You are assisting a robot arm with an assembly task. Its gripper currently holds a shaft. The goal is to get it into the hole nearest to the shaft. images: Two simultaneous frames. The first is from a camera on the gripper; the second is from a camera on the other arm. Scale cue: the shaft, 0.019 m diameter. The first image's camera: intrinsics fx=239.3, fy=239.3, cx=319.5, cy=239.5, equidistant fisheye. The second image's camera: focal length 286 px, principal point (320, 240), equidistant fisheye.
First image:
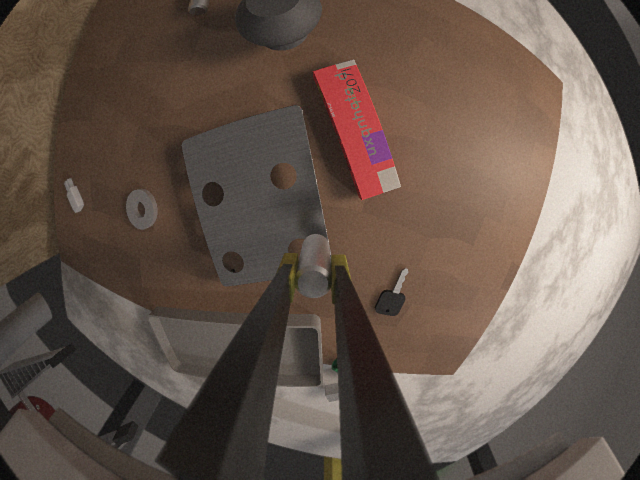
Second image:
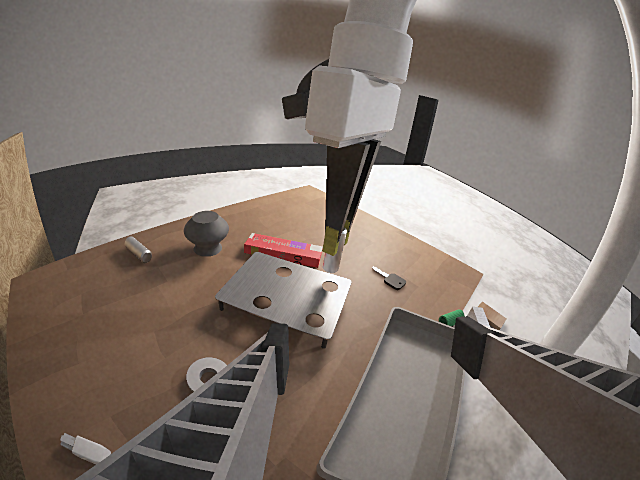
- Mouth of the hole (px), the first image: (300, 250)
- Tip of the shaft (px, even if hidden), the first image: (315, 246)
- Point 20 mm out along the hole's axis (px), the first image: (297, 260)
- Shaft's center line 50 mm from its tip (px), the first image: (313, 279)
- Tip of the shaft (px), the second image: (330, 269)
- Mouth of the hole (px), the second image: (330, 286)
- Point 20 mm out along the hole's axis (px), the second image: (333, 272)
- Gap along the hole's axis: 13.1 mm
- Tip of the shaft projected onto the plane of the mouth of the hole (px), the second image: (328, 277)
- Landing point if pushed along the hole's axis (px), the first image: (316, 240)
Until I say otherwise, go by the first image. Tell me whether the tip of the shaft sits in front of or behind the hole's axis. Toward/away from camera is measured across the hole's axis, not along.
In front
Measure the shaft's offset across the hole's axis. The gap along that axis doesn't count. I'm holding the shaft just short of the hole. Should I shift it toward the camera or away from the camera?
I should shift it away from the camera.
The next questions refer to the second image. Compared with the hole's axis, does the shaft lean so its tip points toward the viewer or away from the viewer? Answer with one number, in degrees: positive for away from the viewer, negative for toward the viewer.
0.0
